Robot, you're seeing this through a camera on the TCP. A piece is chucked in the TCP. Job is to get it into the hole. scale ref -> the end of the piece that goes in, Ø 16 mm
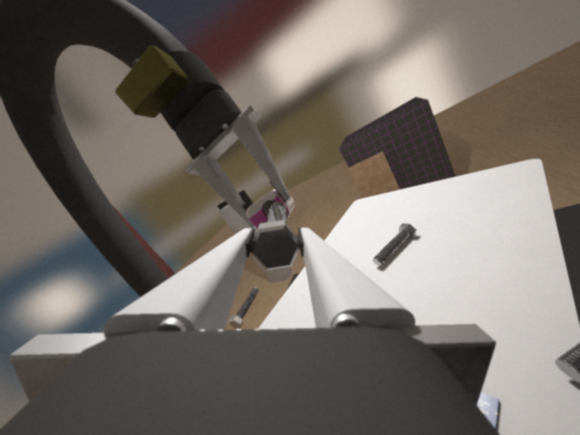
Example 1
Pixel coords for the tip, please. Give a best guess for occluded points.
(277, 209)
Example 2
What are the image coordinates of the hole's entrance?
(270, 209)
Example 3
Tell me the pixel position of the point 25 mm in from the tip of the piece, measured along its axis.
(277, 217)
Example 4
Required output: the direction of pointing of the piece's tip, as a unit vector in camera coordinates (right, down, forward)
[-0.04, -0.28, 0.96]
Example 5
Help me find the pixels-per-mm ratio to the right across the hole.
1.0
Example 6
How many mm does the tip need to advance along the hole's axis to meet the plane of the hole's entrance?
Can't tell exactly from this far: roughly 0 to 5 mm. A closer look would help.
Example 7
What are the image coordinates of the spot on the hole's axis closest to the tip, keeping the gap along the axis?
(270, 209)
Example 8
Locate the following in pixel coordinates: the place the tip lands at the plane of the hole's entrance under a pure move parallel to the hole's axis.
(278, 209)
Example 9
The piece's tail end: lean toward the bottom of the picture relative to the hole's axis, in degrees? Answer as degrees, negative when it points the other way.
+3
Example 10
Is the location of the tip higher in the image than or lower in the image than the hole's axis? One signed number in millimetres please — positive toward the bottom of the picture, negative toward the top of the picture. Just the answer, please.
0
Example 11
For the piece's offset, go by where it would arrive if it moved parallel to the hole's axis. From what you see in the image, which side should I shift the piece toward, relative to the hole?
The left
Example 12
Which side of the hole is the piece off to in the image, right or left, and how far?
Right, 7 mm
